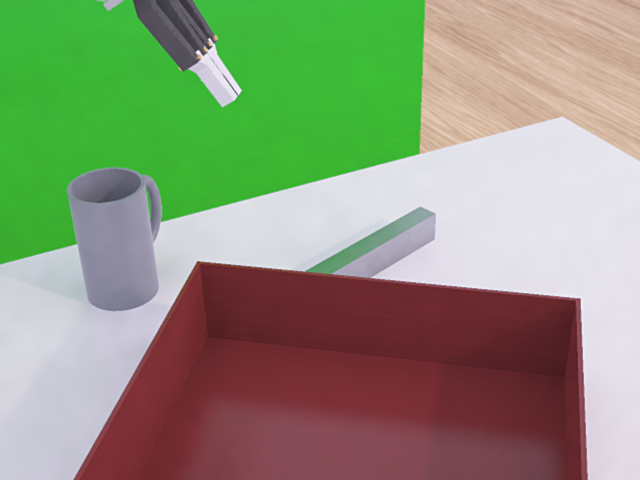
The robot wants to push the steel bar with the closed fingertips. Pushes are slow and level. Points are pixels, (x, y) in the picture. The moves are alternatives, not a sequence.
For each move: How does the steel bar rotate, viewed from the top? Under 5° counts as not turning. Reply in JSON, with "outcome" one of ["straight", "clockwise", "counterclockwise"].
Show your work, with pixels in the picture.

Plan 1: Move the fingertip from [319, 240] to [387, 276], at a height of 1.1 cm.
Center of mass: [373, 254]
Looking along the push, its line passes 1.4 cm right of the center of mass.
Pushing on the right turns it counterclockwise.
Answer: {"outcome": "counterclockwise"}

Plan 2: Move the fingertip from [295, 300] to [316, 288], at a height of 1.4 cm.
Center of mass: [373, 254]
The line of the push goes through the center of mass.
That leaves almost no lever to turn it.
Answer: {"outcome": "straight"}

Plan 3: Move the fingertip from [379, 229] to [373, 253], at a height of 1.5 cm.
Center of mass: [373, 254]
The line of the push goes through the center of mass.
The fingertip meets that side 54° from head-on, so it slides along it, and the force ends up left of the center of mass.
That turns it clockwise.
Answer: {"outcome": "clockwise"}

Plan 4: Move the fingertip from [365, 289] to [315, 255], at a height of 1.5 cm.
Center of mass: [373, 254]
Looking along the push, its line passes 4.2 cm left of the center of mass.
Pushing on the left turns it clockwise.
Answer: {"outcome": "clockwise"}

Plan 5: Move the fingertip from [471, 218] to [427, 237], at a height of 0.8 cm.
Center of mass: [373, 254]
The line of the push goes through the center of mass.
That leaves almost no lever to turn it.
Answer: {"outcome": "straight"}
